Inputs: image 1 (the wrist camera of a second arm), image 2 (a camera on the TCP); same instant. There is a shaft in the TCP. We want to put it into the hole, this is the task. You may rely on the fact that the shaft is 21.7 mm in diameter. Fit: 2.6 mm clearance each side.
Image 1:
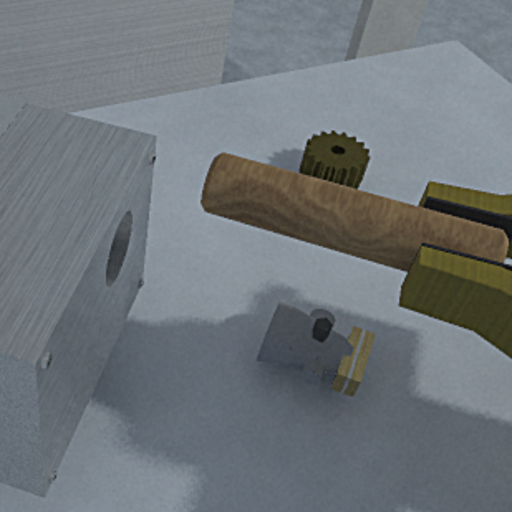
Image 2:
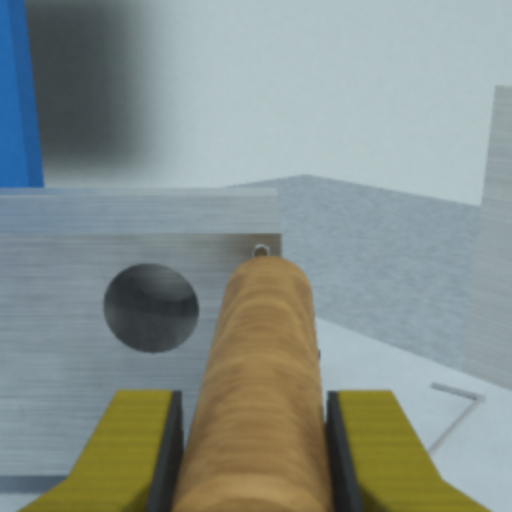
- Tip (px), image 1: [209, 180]
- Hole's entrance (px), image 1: [119, 249]
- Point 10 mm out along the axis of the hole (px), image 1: [147, 257]
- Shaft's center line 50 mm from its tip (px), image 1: [350, 221]
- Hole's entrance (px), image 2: [151, 309]
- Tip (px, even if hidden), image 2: [268, 295]
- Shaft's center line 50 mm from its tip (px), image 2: [262, 385]
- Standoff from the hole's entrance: 21.3 mm
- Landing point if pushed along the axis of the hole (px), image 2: [267, 270]
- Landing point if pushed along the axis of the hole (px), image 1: [151, 165]

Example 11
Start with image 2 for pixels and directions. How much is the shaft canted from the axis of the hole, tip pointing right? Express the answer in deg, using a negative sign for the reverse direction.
2.4

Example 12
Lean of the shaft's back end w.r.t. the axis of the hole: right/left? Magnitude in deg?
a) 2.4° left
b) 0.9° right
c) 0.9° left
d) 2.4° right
a

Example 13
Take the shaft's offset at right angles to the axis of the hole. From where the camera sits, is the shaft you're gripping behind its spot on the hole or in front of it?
In front

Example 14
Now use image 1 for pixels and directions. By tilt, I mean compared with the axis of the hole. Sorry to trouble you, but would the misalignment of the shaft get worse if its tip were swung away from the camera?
Yes

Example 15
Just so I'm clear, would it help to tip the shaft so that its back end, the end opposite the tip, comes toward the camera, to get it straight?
No
